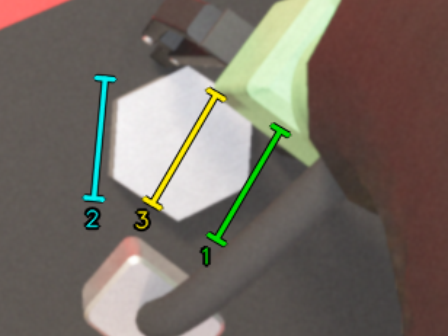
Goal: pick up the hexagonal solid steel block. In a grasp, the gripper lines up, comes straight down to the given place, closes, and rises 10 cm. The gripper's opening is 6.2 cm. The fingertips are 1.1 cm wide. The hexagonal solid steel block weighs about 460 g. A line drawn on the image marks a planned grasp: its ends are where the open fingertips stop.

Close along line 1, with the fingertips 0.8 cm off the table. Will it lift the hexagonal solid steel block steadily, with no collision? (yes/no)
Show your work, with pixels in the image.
Open fingertips: (216, 239) and (280, 130)
Way in: clear.
The fingers overlap it by 0.9 cm from their tips.
They meet a corner or a slope.
That's too steep for friction to hold.
Answer: no
